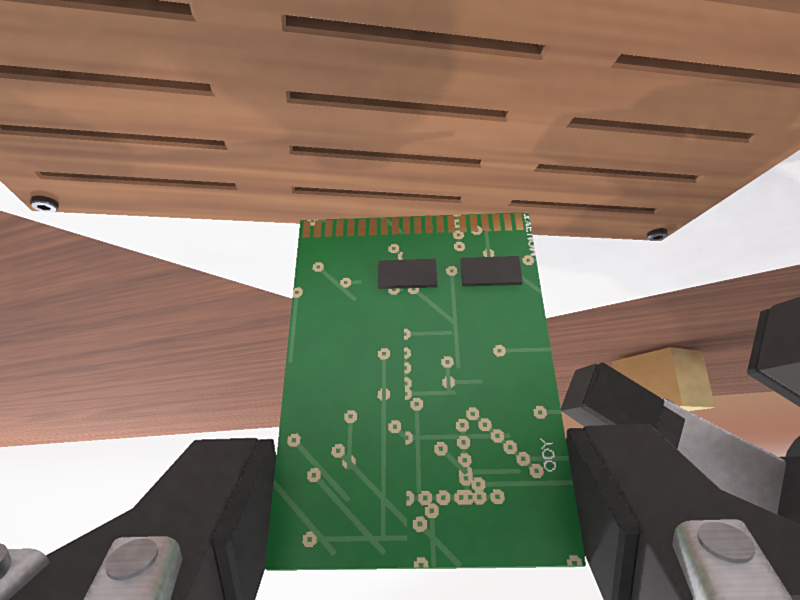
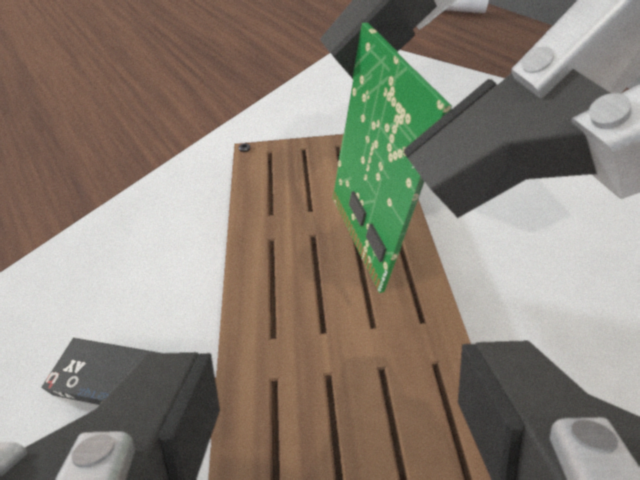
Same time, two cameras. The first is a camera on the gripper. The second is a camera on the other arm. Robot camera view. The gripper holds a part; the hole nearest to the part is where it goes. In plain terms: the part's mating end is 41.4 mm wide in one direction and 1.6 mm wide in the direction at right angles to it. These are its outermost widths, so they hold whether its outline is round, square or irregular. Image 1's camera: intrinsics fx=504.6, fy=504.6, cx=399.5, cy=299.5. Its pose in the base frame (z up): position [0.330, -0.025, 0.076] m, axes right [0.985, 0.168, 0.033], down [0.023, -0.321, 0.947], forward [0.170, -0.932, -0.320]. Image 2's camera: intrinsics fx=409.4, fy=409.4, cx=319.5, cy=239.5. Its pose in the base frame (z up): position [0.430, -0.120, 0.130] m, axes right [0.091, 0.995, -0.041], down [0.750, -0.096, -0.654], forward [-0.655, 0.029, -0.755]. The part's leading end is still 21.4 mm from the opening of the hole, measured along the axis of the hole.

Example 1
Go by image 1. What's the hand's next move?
Tilt the part's back end 9.2 deg further from the camera, pivoting on its leading end. Turn it 11.9 deg clockwise, as seen from its back end. Move the part 1.1 mm to the left and 3.8 mm nearer to the camera. Then push it straight in.
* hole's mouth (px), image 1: [402, 107]
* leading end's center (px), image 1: [413, 218]
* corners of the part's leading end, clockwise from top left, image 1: [301, 219], [527, 211], [526, 216], [302, 224]
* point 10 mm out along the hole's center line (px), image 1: [404, 152]
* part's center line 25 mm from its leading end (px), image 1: [417, 345]
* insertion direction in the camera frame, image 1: [-0.03, -0.95, 0.32]
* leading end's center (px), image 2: [355, 240]
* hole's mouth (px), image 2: [363, 275]
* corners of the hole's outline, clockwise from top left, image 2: [352, 232], [357, 231], [376, 327], [370, 328]
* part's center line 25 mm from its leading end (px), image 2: [371, 176]
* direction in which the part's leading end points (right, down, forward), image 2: [-0.11, 0.70, 0.71]
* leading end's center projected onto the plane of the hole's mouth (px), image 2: [354, 280]
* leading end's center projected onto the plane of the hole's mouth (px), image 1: [409, 120]

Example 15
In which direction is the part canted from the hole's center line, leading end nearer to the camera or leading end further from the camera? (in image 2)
nearer

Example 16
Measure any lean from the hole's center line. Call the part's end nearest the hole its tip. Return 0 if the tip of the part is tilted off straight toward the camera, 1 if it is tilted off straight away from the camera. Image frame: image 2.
0
